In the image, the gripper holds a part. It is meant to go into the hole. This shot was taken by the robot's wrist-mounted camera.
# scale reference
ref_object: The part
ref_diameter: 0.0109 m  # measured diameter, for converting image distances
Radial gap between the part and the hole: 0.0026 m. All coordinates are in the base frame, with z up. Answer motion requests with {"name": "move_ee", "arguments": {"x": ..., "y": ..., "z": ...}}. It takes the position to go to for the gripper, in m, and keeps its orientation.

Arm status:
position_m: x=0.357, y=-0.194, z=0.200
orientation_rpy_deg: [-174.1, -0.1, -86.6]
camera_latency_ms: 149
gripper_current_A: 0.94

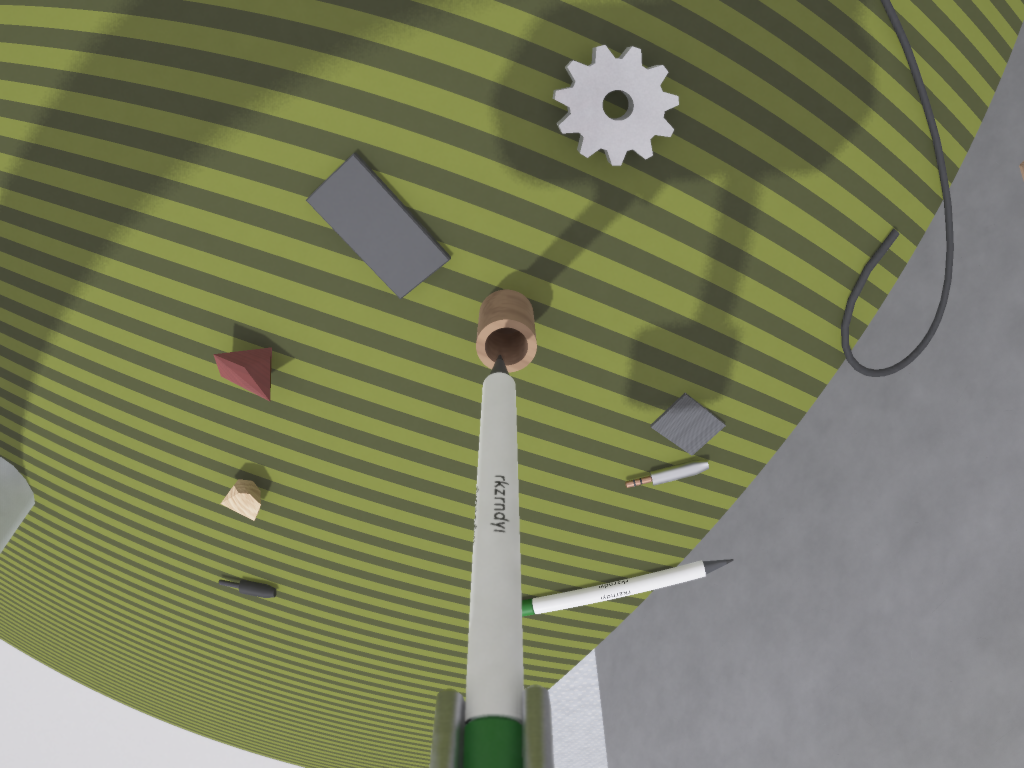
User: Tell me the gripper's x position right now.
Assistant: 0.357
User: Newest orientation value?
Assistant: [-174.1, -0.1, -86.6]
